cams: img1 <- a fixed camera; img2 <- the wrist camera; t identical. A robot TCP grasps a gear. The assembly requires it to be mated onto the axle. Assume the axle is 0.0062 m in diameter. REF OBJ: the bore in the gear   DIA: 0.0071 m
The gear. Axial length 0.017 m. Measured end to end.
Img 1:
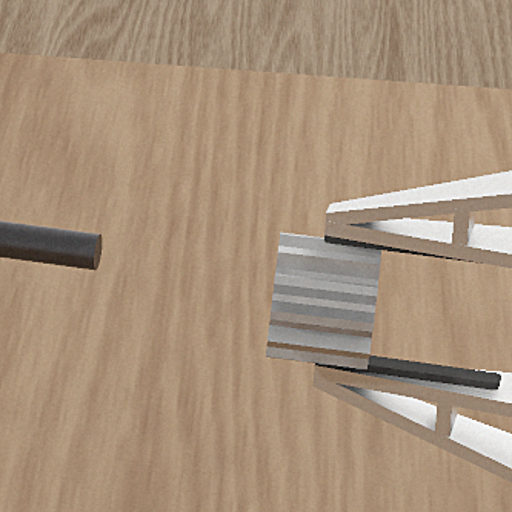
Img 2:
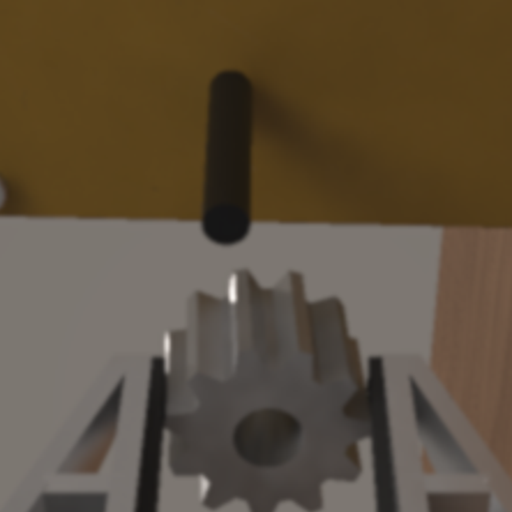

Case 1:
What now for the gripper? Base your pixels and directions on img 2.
Tilt the gear's back end 2° left and 8° away from the camera, pivoting on its leading end. Move the gear 4.4 mm left and 3.0 mm away from the camera. Then slide it straight on.
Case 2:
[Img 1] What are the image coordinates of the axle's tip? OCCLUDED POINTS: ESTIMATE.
[98, 252]
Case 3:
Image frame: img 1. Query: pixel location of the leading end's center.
[272, 294]
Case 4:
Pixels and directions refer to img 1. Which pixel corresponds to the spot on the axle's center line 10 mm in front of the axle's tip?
[156, 260]
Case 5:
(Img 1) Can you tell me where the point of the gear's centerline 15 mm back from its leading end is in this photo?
[363, 305]
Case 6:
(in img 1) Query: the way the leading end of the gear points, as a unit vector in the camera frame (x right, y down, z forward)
[-0.98, -0.12, 0.15]
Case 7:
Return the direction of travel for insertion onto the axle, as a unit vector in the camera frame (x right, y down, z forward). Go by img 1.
[-0.95, -0.12, 0.28]
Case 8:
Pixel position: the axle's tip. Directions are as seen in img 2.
[225, 224]
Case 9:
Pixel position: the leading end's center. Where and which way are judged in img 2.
[261, 352]
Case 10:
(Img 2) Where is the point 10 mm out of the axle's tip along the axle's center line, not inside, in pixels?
[224, 271]
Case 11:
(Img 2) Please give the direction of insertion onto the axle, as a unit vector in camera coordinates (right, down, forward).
[0.00, -0.64, 0.77]
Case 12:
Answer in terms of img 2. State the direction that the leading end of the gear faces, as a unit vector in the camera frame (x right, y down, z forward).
[-0.04, -0.54, 0.84]
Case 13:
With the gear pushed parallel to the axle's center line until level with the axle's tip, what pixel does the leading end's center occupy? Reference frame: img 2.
[262, 205]
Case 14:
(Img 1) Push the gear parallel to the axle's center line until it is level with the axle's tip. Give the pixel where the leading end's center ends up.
[100, 270]
